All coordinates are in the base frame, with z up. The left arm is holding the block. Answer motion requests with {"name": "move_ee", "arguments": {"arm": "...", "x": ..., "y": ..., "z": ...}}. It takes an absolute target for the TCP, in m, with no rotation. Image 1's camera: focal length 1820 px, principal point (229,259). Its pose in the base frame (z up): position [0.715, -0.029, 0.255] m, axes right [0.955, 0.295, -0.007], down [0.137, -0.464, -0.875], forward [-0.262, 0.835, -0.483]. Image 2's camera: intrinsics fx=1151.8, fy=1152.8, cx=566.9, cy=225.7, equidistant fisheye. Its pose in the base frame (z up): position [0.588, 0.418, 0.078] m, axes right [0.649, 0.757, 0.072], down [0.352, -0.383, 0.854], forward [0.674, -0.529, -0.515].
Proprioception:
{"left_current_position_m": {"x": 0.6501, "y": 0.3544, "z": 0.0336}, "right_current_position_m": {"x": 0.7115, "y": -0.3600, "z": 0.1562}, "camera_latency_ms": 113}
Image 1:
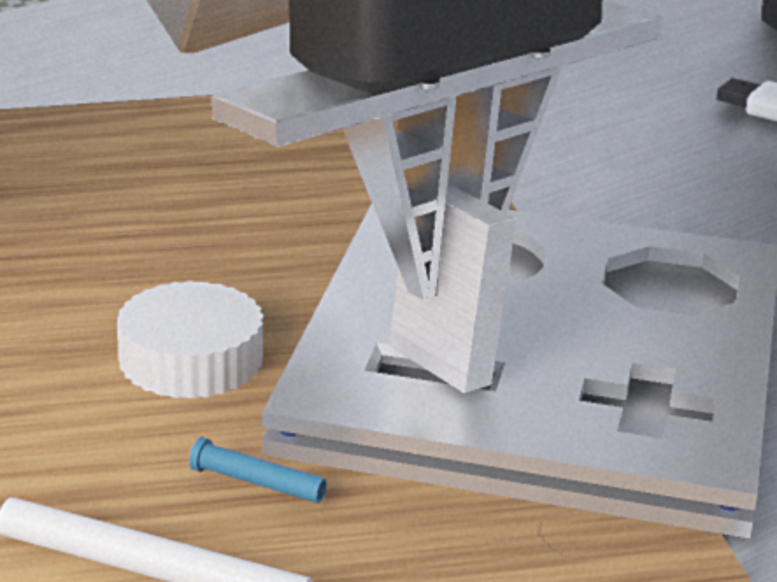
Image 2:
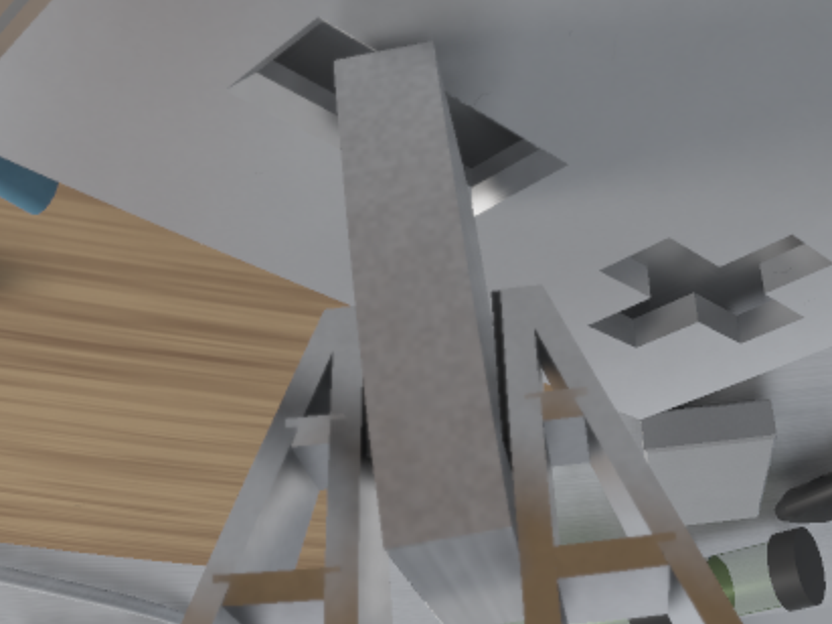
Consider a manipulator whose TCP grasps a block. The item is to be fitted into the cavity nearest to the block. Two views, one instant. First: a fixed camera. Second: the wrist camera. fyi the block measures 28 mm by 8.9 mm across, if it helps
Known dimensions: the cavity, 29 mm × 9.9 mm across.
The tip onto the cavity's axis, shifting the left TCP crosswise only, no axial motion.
{"name": "move_ee", "arguments": {"arm": "left", "x": 0.6489, "y": 0.3548, "z": 0.0336}}
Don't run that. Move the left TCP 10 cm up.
{"name": "move_ee", "arguments": {"arm": "left", "x": 0.6501, "y": 0.3544, "z": 0.1336}}
